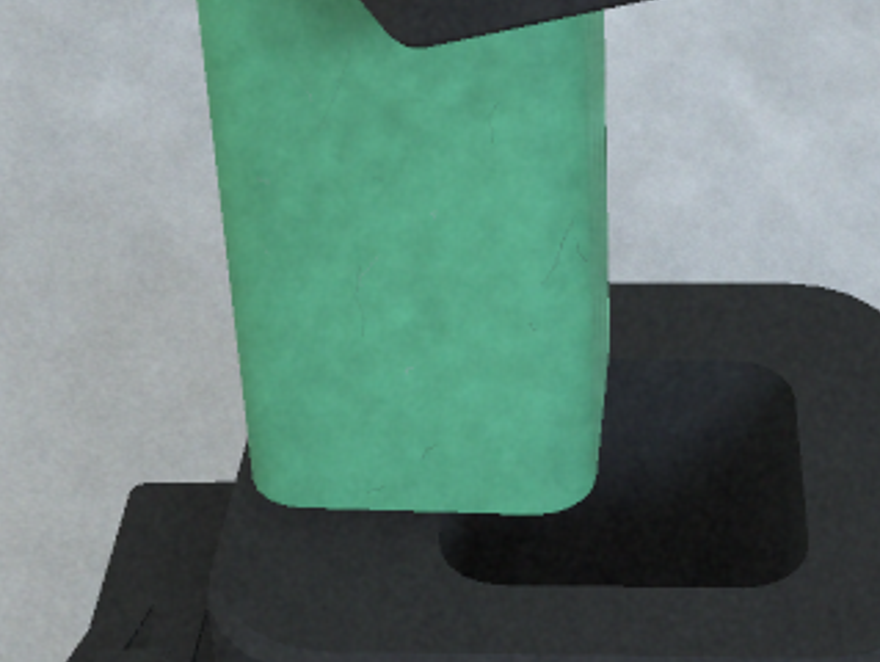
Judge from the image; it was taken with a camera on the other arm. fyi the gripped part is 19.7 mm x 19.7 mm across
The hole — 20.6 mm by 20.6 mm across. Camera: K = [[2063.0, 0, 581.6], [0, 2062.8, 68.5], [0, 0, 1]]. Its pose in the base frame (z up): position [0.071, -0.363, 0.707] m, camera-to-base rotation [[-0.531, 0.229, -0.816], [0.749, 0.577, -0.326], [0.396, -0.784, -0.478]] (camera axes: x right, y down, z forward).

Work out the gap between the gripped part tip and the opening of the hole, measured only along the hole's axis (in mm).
1.2 mm

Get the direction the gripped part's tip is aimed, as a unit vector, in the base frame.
[-0.19, 0.37, -0.91]

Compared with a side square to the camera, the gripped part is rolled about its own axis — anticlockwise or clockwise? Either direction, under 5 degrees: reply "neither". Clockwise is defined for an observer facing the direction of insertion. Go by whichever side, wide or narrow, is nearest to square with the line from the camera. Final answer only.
Clockwise

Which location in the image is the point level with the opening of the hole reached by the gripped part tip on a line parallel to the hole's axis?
(439, 419)

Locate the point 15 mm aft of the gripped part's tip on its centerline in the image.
(425, 188)

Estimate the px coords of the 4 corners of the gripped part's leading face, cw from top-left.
(307, 306), (612, 313), (592, 516), (240, 505)

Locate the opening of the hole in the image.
(624, 464)

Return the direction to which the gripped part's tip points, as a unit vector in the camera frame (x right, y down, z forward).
[0.02, 0.89, 0.46]

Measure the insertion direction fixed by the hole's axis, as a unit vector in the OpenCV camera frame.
[0.01, 0.88, 0.47]

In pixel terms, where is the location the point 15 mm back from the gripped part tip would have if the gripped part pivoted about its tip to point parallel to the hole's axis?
(426, 189)

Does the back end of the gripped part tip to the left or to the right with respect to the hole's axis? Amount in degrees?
0 degrees

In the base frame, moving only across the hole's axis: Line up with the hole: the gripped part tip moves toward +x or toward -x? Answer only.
-x

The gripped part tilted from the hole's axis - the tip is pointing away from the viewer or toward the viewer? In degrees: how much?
Toward, 1 degree

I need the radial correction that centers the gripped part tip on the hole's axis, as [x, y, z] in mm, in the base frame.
[-2.2, 10.7, 4.7]

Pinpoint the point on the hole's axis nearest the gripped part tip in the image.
(624, 448)

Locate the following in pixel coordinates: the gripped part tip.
(438, 403)

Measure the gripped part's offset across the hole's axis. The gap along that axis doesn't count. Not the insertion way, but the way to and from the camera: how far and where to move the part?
4.9 mm closer to the camera
